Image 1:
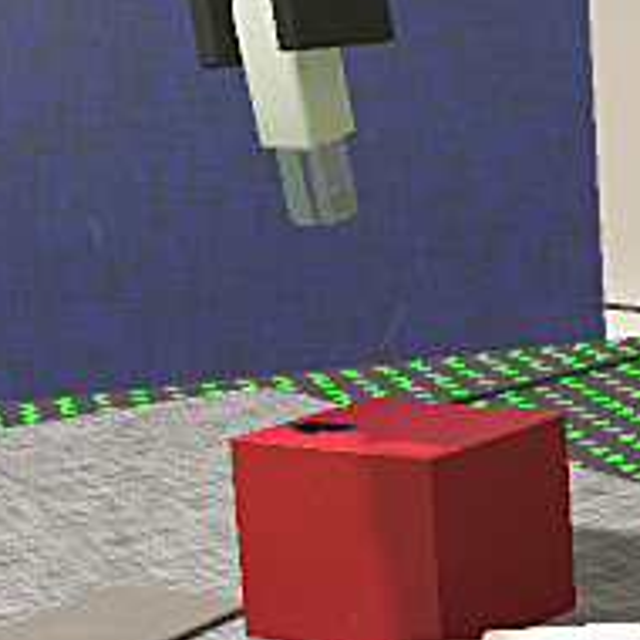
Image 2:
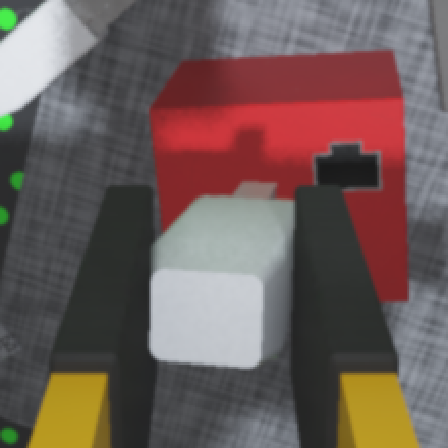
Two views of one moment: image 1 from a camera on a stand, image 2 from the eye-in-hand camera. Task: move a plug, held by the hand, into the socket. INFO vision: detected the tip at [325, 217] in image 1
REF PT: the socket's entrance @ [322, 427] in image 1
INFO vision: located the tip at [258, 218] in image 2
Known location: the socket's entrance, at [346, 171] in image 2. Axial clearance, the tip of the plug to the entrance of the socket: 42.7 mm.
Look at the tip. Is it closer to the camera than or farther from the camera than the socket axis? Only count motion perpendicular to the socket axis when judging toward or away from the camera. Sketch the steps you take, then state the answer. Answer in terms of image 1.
Image 1: tip at [325, 217], socket at [322, 427]
Image 2: tip at [258, 218], socket at [346, 171]
Let g be the gap along the axis, d the offset away from image 1's camera, and s the offset to the right in image 1
s ≈ 3.4 mm
In image 1 it looks 38.9 mm out along the axis: 0.98 g + 0.19 d = 38.9
In image 2 it looks -13.1 mm across the axis (right is positive): 0.69 d - 0.72 s = -13.1
Solving: g = 42.7 mm, d = -15.4 mm
Final answer: closer
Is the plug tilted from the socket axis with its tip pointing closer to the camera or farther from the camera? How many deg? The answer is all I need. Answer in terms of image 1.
farther, 9°
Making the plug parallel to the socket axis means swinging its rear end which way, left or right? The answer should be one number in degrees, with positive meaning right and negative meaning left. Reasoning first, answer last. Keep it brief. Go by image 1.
Tip at [325, 217]
30 mm back along its center line: [292, 59]
If it were straight, that would be at [313, 54]
The difference has a component of 21.2 px left
At about 5.52 px/mm, that's 21.2 / 5.52 = 3.8 mm
Its rear end leans asin(3.8 / 30) = 7° that way, so its tip points right
Final answer: 7
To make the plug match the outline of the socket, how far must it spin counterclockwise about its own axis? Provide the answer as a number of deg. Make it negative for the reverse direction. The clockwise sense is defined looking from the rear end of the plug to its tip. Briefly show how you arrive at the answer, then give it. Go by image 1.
Across its tip, its midline runs from [308, 224] to [341, 209]
Matched to the socket, that would run from [310, 224] to [339, 209]
So it's rolled about 5° clockwise
Final answer: 5
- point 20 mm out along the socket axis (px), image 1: [315, 326]
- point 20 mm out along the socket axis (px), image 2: [347, 212]
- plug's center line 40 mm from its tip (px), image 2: [216, 297]
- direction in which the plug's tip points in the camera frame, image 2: [0.15, -0.10, 0.98]
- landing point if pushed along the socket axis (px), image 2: [278, 129]
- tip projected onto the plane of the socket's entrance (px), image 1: [341, 441]
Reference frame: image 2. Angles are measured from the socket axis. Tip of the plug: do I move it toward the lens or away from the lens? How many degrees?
Toward the lens, 12°
